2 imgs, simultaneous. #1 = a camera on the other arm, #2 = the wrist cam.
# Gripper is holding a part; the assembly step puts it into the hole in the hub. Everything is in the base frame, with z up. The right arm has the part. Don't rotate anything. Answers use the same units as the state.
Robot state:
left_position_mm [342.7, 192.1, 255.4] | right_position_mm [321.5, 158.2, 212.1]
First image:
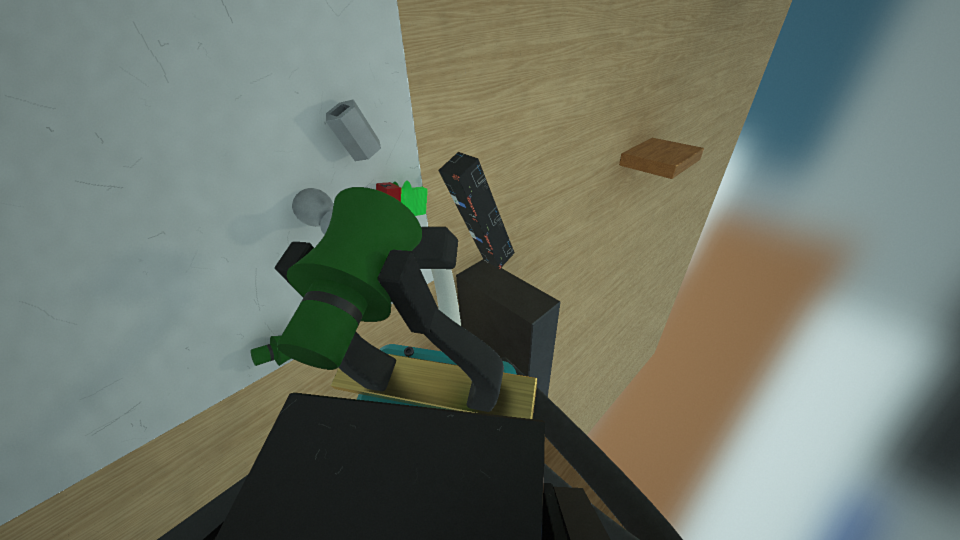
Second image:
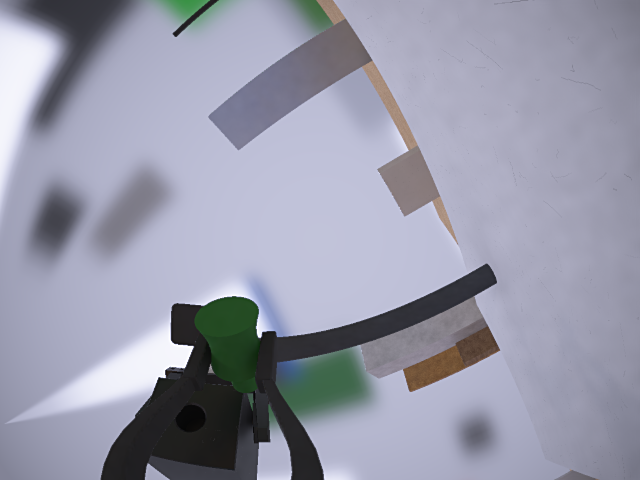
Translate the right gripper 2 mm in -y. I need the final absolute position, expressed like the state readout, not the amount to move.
[321.5, 156.2, 212.1]
